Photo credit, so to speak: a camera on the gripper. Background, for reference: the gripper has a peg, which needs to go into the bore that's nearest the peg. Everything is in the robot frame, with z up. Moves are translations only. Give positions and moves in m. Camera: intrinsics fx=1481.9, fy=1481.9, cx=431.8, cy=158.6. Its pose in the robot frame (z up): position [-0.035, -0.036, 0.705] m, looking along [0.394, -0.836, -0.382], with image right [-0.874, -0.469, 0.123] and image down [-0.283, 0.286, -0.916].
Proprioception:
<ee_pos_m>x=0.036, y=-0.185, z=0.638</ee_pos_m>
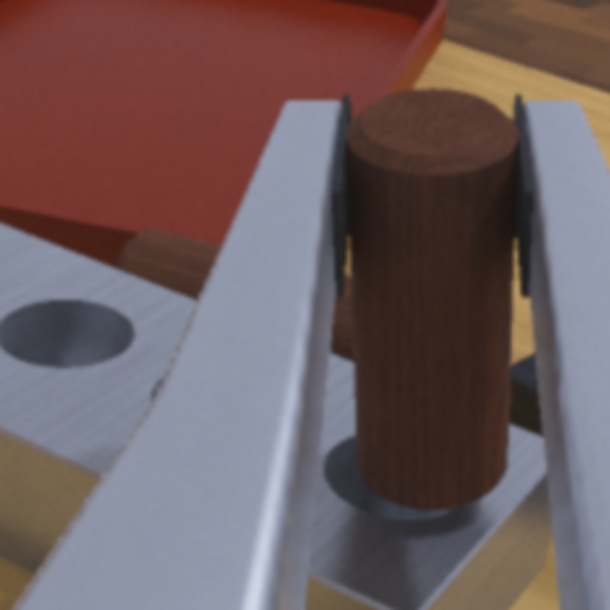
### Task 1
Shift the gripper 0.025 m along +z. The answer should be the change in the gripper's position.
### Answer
x=0.000, y=0.000, z=0.025
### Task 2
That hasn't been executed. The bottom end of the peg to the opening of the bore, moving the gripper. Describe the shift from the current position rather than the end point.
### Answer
x=0.005, y=0.000, z=-0.003
